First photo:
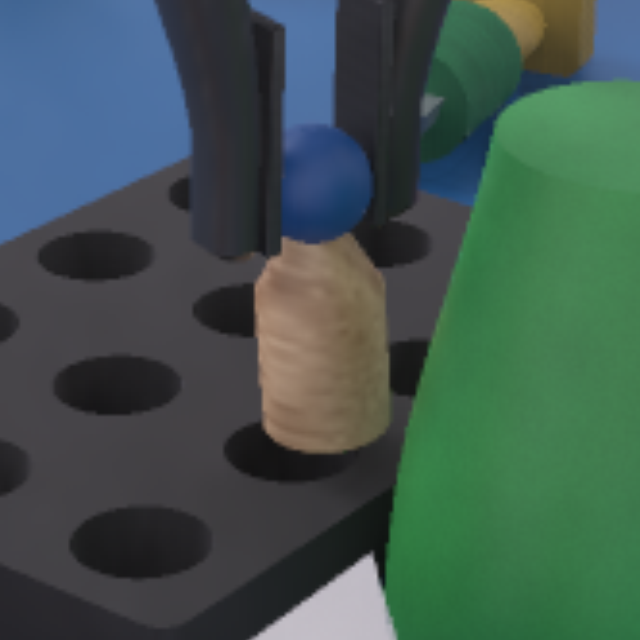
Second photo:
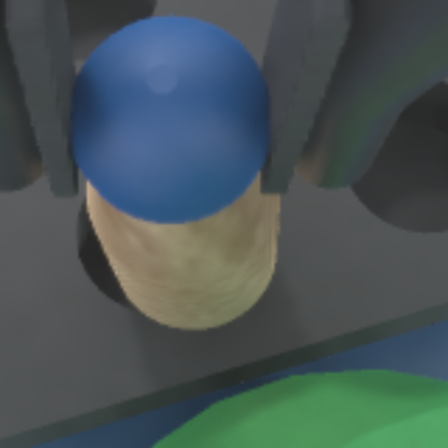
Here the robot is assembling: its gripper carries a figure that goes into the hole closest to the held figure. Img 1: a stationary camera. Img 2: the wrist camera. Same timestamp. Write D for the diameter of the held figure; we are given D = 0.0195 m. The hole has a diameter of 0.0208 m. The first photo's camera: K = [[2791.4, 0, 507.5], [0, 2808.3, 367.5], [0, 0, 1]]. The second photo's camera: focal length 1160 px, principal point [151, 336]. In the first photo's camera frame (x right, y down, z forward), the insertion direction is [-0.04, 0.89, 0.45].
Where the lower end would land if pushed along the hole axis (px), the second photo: [192, 262]
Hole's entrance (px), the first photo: [291, 449]
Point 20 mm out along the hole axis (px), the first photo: [291, 332]
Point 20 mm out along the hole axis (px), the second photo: [160, 178]
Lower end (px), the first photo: [328, 421]
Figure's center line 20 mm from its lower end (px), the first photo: [320, 306]

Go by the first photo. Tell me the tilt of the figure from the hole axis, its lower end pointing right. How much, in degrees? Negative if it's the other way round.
4

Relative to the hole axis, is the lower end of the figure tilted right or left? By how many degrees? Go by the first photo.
4° right
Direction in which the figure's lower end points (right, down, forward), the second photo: [0.09, 0.20, 0.98]
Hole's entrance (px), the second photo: [159, 233]

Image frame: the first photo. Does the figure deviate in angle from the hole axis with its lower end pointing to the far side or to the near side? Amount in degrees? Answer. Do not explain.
3° to the far side

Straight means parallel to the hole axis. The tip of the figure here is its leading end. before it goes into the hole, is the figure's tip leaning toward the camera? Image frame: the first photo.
no

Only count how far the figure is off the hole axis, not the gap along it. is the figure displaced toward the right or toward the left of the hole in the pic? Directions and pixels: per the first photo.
toward the right

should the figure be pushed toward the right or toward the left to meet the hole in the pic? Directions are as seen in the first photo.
toward the left
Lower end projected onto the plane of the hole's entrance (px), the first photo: [327, 451]
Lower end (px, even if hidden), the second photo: [194, 250]
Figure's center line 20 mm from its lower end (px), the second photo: [184, 197]
